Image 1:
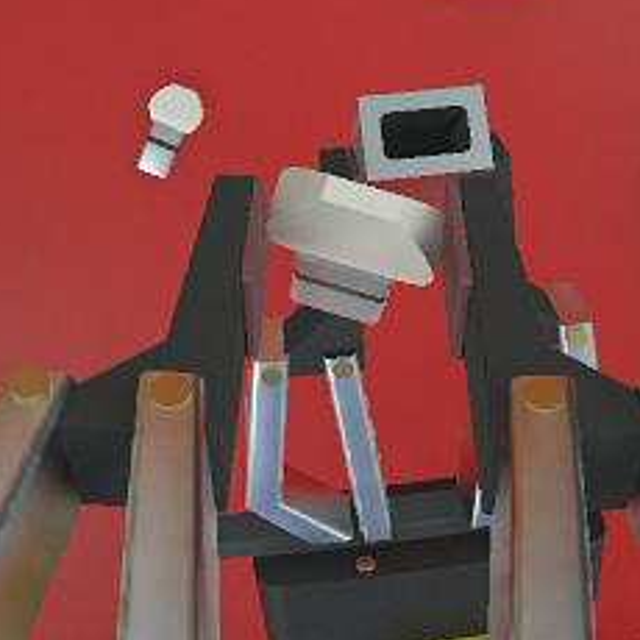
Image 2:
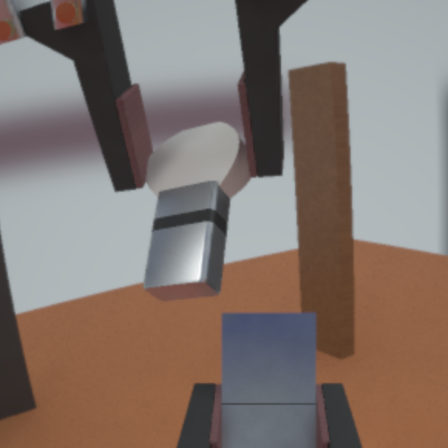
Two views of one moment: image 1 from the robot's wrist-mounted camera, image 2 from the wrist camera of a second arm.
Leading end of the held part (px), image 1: (339, 291)
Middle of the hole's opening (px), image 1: (425, 132)
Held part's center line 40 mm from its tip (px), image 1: (361, 205)
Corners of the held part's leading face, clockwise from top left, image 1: (304, 258), (386, 283), (374, 325), (290, 300)
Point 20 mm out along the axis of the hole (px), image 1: (440, 104)
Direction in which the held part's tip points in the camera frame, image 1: [-0.07, 0.45, 0.89]
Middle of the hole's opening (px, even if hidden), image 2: (268, 316)
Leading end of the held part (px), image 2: (181, 291)
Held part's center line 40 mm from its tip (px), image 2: (203, 138)
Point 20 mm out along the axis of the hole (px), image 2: (268, 240)
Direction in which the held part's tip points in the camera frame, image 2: [-0.07, 0.96, -0.27]
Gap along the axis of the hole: 2.1 mm
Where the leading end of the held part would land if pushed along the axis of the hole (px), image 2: (180, 301)
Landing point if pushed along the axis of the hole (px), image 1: (338, 292)
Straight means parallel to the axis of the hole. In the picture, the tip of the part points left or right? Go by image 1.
left
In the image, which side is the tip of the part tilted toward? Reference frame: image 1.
Left
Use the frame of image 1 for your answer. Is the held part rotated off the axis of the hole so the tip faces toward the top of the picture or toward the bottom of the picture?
Down
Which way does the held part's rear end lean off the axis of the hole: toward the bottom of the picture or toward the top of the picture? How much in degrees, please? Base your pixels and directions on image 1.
Up, 13 deg
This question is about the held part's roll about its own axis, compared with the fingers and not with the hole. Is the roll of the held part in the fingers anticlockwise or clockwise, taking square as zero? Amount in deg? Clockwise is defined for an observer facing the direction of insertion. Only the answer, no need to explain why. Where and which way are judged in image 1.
Clockwise, 16 deg
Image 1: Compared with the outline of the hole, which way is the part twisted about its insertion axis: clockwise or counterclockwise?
It's twisted clockwise.
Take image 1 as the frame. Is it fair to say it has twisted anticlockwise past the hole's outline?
No
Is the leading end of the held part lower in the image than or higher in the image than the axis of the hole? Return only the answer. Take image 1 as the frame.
Lower
